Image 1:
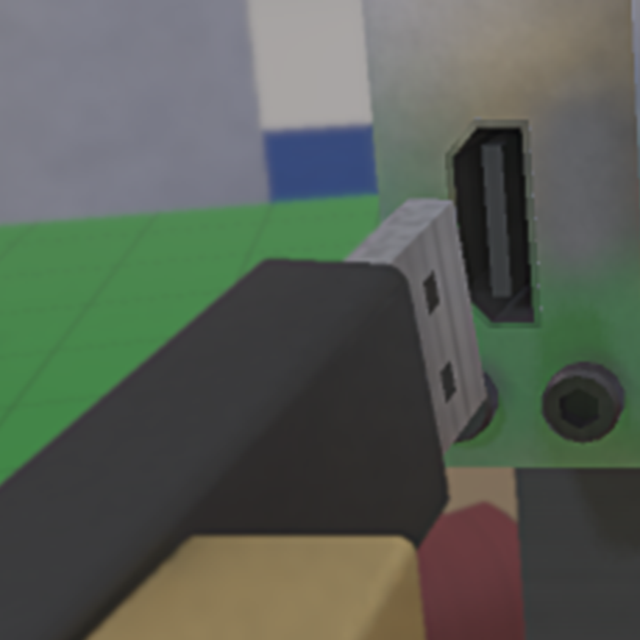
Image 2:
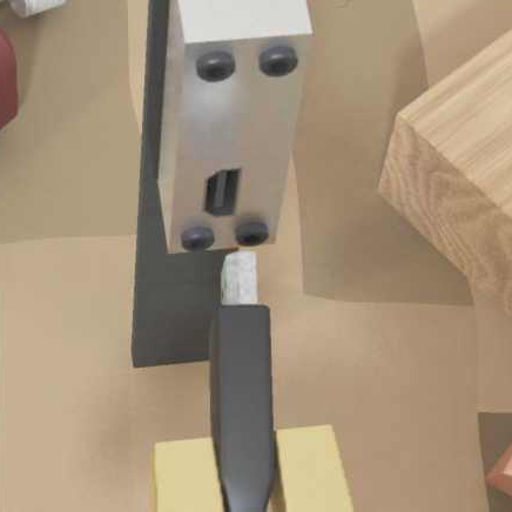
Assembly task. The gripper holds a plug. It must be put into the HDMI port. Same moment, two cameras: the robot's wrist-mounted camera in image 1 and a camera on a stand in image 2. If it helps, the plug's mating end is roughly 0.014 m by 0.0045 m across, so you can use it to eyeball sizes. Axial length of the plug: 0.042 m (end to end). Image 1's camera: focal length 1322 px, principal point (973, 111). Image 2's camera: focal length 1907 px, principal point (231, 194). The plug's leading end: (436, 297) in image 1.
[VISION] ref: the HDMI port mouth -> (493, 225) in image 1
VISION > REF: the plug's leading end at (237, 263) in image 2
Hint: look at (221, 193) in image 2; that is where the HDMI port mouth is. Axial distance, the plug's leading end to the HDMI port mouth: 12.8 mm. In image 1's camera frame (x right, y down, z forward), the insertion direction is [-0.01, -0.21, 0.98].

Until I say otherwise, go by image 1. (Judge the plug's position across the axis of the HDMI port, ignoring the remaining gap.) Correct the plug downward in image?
No

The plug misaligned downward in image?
Yes

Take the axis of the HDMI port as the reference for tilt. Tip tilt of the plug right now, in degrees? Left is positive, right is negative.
-6°

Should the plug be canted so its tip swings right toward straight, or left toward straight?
Left

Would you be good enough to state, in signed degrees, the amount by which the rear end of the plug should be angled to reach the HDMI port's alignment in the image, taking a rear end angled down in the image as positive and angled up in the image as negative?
-11°

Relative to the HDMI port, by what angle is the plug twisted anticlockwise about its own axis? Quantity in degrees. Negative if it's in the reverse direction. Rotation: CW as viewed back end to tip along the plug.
0
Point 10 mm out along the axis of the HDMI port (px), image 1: (439, 271)
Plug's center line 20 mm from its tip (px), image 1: (243, 517)
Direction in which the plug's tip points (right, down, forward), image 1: [0.09, -0.40, 0.91]
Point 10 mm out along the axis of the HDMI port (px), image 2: (229, 246)
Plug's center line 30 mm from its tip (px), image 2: (241, 449)
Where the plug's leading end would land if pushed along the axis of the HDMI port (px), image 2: (226, 195)
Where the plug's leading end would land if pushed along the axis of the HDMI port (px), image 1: (505, 234)
